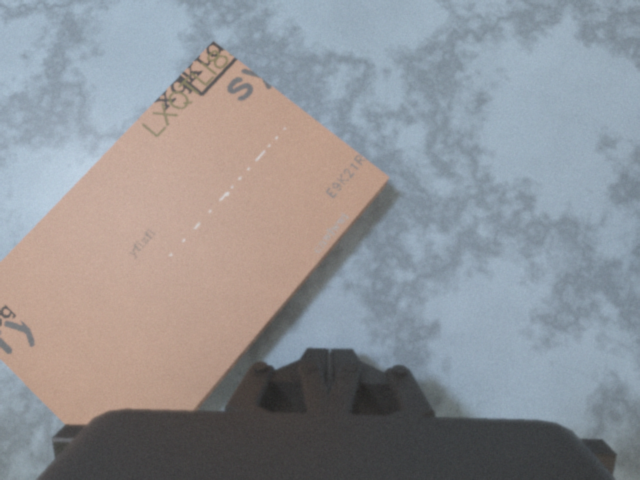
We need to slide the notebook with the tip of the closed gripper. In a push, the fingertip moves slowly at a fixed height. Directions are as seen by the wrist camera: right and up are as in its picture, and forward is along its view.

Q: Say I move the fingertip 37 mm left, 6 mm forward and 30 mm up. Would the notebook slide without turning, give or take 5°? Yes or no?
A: Yes
